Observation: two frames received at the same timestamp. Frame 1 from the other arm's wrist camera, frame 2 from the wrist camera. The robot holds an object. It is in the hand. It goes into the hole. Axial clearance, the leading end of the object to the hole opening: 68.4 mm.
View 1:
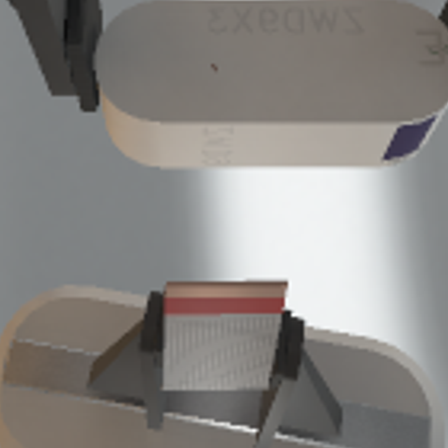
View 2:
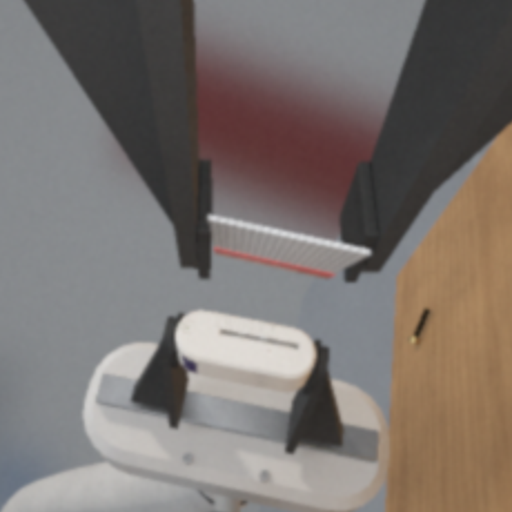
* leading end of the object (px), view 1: x=226, y=283
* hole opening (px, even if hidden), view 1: x=237, y=98
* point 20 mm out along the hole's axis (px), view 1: x=232, y=151
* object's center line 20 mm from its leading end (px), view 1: x=220, y=338
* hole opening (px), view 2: x=259, y=338
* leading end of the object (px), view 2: x=271, y=264
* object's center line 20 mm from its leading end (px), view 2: x=278, y=252
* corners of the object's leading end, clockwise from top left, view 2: x=216, y=248, x=328, y=273, x=327, y=279, x=214, y=254
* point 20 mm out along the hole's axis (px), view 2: x=264, y=314
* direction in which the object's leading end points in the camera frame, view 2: [0.05, 0.17, 0.98]
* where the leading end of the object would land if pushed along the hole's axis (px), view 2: x=252, y=366
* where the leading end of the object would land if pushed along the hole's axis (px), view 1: x=244, y=160
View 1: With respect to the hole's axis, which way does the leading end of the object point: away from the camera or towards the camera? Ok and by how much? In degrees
21 degrees away
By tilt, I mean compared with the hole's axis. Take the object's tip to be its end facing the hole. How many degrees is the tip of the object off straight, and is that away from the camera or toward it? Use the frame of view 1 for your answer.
21°, away from the camera
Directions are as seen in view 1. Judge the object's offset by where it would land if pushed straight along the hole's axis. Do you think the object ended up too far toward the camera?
Yes
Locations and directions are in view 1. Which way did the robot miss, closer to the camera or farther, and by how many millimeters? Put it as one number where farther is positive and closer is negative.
-8.7 mm
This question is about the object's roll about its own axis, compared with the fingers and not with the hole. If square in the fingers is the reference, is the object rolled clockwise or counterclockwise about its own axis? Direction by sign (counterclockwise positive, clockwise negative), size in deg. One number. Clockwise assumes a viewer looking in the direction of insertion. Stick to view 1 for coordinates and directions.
-12
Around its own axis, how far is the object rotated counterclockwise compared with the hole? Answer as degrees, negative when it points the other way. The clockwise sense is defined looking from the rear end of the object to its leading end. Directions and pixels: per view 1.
-2
